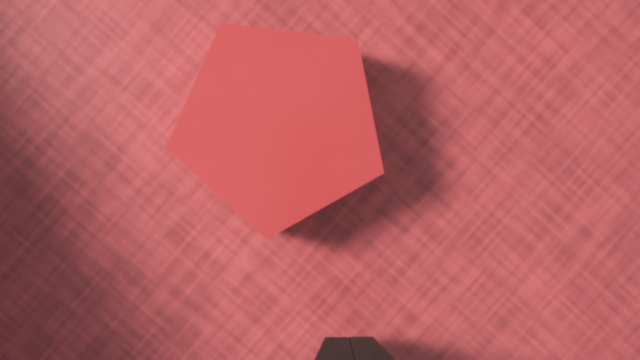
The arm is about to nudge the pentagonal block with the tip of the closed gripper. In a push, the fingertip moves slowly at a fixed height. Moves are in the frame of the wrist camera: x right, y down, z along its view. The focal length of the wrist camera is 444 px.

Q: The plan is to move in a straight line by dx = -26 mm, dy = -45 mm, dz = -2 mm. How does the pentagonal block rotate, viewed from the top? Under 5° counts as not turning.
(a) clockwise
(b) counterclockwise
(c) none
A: a
